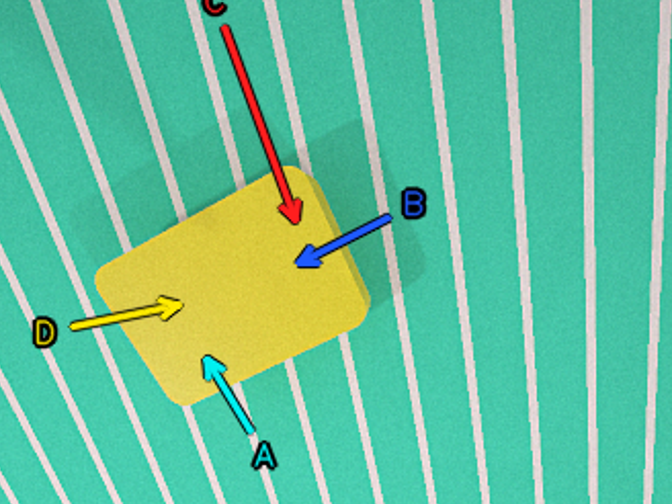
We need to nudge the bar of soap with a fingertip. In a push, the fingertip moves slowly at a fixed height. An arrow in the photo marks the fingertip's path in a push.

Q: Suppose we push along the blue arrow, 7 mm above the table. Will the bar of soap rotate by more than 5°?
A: No.
